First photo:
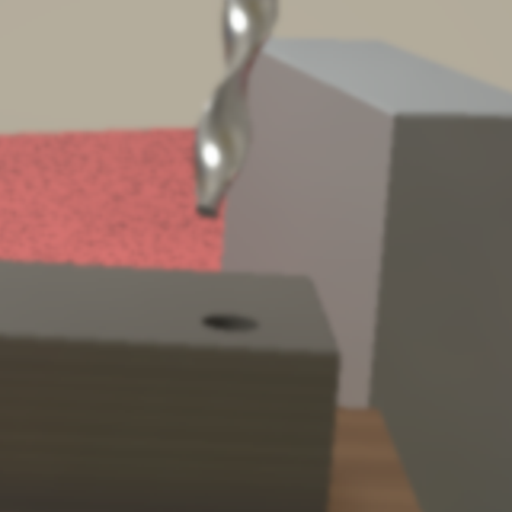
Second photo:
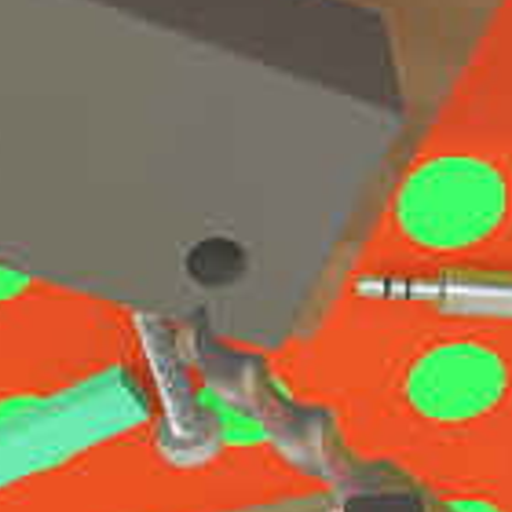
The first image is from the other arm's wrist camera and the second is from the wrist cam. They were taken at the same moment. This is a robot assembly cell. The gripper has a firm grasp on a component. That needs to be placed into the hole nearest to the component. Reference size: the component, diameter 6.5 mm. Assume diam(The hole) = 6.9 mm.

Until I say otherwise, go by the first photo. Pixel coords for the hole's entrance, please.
[230, 322]
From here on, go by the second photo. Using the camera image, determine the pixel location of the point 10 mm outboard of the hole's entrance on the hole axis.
[223, 318]
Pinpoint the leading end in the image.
[191, 333]
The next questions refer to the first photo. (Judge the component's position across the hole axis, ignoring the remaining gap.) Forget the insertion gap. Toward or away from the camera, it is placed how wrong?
Too much toward the camera
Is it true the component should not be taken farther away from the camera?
No
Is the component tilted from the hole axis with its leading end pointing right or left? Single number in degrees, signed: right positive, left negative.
-8
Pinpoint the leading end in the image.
[206, 212]
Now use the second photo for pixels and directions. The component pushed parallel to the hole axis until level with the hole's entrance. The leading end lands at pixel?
[184, 259]
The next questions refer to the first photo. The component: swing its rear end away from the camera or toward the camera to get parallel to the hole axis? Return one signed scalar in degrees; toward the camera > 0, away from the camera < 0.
25
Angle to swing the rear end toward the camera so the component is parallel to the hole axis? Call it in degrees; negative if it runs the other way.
25
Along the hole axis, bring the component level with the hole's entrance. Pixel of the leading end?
[199, 323]
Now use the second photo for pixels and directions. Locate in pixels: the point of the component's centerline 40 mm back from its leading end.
[347, 467]
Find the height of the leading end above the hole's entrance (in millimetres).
13.3 mm
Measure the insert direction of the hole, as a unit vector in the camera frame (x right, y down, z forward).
[-0.13, -0.76, 0.64]
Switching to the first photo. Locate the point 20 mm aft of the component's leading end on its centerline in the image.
[242, 49]
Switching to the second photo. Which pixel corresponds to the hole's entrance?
[217, 263]
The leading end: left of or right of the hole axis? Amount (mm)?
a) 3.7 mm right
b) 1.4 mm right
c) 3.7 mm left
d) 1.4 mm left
c
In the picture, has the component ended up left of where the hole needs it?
Yes
